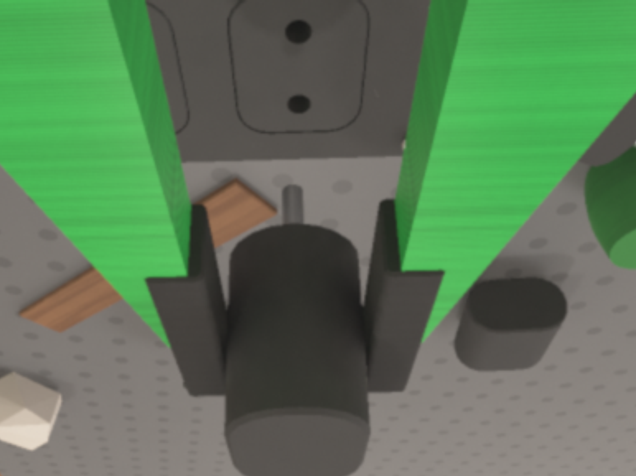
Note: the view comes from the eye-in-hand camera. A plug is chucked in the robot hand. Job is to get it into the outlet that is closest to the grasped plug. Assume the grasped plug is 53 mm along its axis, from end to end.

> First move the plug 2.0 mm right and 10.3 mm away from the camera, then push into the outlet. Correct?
Not yet. That move goes the wrong way. Shift the plug 2.0 mm right and 10.3 mm toward the camera. Then guide it straight in.

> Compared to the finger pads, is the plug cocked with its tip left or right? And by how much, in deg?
0 degrees

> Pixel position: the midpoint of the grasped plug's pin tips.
(293, 220)

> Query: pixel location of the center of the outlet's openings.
(298, 70)

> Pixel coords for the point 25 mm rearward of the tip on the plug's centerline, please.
(295, 320)

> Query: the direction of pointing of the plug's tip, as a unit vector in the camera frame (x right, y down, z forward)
[-0.01, -0.91, 0.41]

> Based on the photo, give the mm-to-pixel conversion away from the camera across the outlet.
3.8

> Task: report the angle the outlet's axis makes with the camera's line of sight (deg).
41

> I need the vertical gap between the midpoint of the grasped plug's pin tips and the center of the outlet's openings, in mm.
32.6
